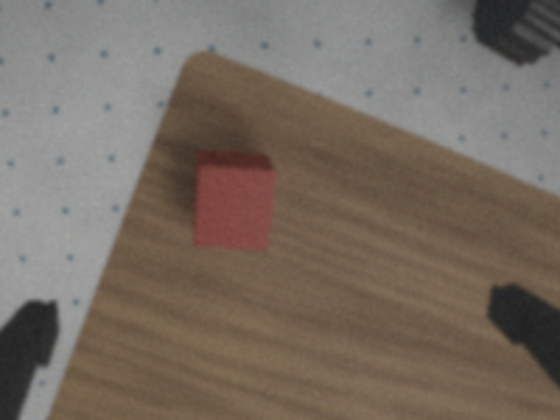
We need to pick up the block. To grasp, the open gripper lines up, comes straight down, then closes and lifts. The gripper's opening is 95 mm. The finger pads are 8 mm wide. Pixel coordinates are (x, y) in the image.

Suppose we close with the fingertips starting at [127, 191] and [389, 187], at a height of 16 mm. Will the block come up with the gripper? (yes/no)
yes
